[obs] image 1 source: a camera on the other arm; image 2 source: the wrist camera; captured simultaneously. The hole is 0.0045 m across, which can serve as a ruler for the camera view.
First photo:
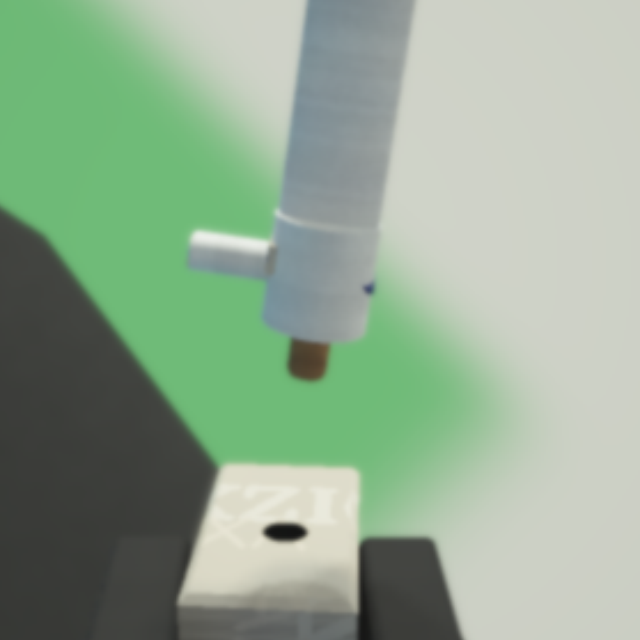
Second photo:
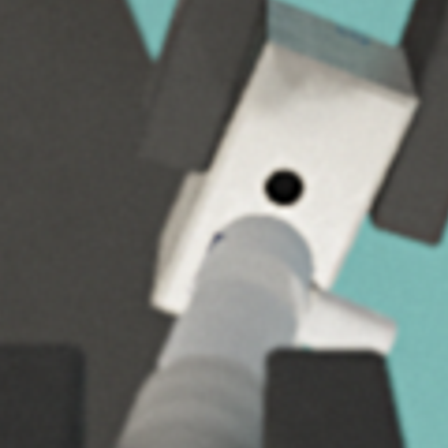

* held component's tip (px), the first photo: [305, 374]
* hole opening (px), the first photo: [285, 531]
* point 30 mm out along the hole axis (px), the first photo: [286, 240]
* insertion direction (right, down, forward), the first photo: [0.00, 0.98, 0.22]
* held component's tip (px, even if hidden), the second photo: [266, 246]
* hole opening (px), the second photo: [284, 188]
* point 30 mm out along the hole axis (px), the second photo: [287, 320]
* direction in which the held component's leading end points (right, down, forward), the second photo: [0.14, -0.15, 0.98]
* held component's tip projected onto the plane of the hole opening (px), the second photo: [267, 179]
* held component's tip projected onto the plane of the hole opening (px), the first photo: [304, 533]

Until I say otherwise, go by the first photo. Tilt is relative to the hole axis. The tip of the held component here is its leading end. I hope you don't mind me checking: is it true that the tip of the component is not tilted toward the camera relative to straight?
Yes

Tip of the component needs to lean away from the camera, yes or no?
No

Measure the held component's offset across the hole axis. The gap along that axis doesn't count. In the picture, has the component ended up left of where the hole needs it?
No

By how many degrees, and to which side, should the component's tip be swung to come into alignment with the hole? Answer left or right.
7 degrees, right

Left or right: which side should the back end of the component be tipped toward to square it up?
Left

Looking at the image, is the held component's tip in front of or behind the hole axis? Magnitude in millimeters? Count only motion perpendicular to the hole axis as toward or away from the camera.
0 mm

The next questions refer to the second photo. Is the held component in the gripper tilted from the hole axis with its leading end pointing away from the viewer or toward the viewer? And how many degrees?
away, 5°

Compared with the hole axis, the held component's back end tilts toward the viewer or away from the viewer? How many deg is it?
toward, 5°
